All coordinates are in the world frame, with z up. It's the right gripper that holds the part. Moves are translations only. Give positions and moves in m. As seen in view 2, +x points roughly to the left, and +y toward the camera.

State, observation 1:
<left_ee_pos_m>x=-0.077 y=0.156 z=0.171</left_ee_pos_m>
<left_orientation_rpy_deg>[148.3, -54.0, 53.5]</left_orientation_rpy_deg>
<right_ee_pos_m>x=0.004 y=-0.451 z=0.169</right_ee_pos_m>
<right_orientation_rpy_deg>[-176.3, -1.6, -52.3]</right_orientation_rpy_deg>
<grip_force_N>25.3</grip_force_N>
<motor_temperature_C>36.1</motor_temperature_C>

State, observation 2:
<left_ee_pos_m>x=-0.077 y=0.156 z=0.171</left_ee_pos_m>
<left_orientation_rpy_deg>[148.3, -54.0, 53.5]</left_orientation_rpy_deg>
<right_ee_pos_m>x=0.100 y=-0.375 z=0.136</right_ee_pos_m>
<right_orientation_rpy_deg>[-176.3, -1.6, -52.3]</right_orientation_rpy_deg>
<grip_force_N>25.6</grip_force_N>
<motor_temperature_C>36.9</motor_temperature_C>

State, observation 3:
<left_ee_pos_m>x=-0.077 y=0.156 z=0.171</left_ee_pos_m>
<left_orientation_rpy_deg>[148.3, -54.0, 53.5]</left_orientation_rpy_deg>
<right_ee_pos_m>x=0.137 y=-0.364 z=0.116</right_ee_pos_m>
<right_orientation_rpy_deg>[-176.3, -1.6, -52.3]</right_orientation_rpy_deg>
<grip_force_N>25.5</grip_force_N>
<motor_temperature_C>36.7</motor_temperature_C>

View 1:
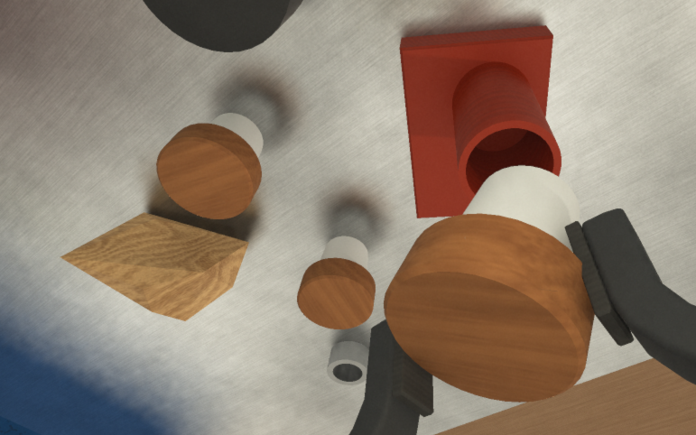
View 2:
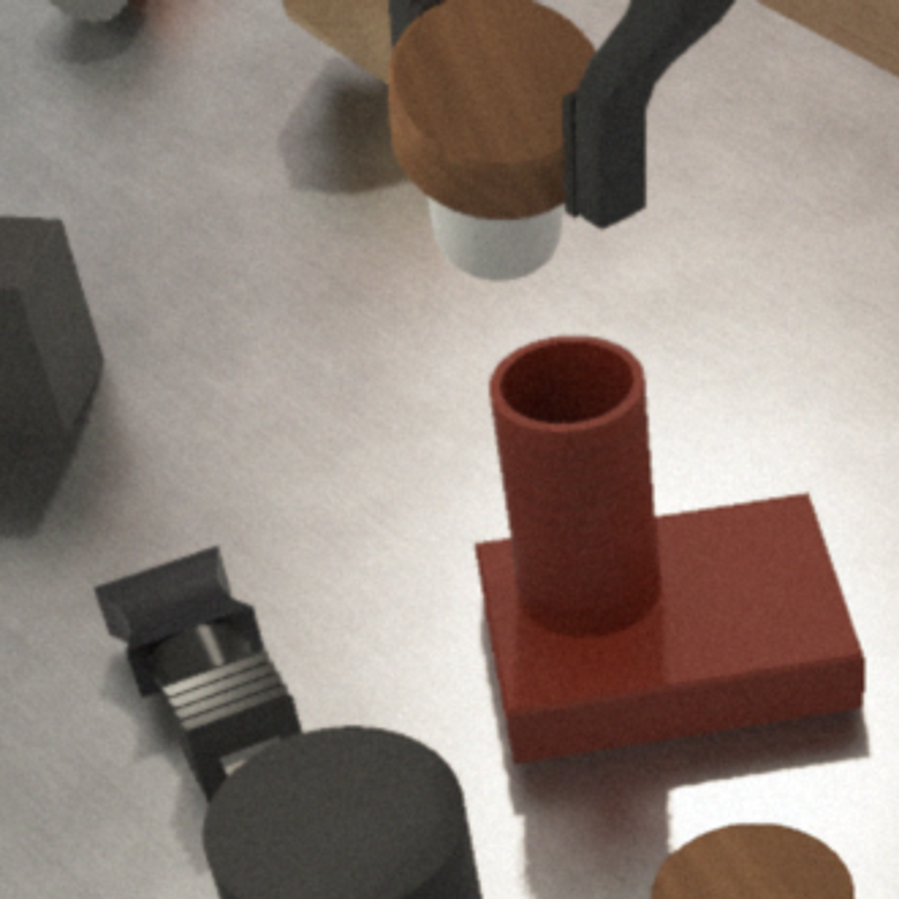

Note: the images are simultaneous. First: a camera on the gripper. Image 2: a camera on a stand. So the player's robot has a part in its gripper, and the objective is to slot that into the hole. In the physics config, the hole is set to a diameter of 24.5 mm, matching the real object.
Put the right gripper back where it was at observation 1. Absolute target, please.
x=0.004 y=-0.451 z=0.169
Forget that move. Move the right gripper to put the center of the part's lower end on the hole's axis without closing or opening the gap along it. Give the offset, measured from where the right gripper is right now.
x=-0.009 y=-0.002 z=0.000
